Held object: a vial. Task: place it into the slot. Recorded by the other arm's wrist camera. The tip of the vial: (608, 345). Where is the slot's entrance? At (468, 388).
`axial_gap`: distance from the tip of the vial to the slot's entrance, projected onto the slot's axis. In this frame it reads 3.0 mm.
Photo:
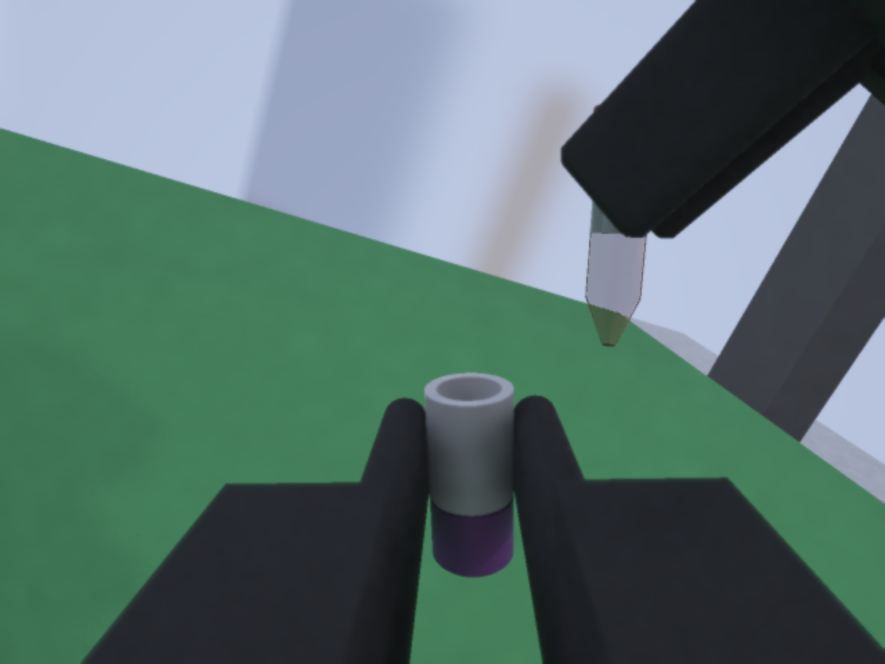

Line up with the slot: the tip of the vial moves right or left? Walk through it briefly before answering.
Tip at (608, 345), slot at (468, 388)
Gap along the axis ≈ 3.0 mm
Pushed straight in, it lands at (607, 360)
Its miss has a component of 138.2 px right
Scale that way ≈ 5.56 px/mm
Offset = 138.2 / 5.56 = 24.9 mm
So: left

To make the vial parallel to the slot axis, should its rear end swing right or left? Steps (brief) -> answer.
Tip at (608, 345)
20 mm back along its center line: (617, 239)
If it were straight, that would be at (613, 240)
The difference has a component of 5.3 px right
At about 5.67 px/mm, that's 5.3 / 5.67 = 0.9 mm
Its rear end leans asin(0.9 / 20) = 3° that way, so its tip points left
So: left

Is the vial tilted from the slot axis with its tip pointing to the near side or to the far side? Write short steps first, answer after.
Tip at (608, 345)
20 mm back along its center line: (617, 239)
If it were straight, that would be at (613, 240)
The difference has a component of 1.7 px to the far side
At about 0.89 px/mm, that's 1.7 / 0.89 = 1.9 mm
Its rear end leans asin(1.9 / 20) = 5° that way, so its tip points to the near side
So: near side

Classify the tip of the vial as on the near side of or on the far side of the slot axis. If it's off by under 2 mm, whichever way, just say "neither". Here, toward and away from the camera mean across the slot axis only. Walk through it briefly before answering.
Tip at (608, 345), slot at (468, 388)
Gap along the axis ≈ 3.0 mm
Pushed straight in, it lands at (607, 360)
Its miss has a component of 31.7 px to the far side
Scale that way ≈ 1.87 px/mm
Offset = 31.7 / 1.87 = 17.0 mm
So: far side

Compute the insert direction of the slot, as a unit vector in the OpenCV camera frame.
[0.04, 0.96, 0.27]

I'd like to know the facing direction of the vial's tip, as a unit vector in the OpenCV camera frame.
[-0.03, 0.98, 0.18]

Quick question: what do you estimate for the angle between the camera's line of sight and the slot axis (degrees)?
68°

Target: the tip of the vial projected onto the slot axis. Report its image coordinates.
(468, 371)
